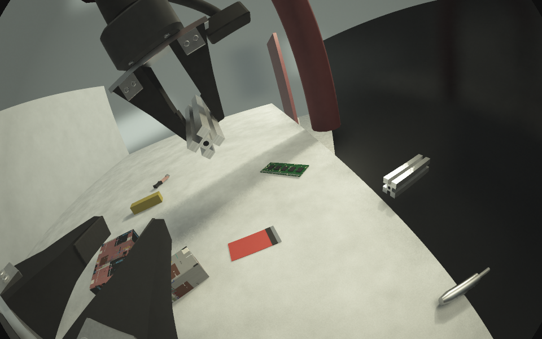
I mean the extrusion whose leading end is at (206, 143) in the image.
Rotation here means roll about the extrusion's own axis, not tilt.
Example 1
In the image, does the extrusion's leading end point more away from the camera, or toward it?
Toward
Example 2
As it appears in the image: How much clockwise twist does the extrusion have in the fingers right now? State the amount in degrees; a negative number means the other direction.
-22
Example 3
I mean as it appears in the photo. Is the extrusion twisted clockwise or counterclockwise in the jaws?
Counterclockwise
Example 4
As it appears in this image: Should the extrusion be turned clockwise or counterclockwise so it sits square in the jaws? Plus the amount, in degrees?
22° clockwise
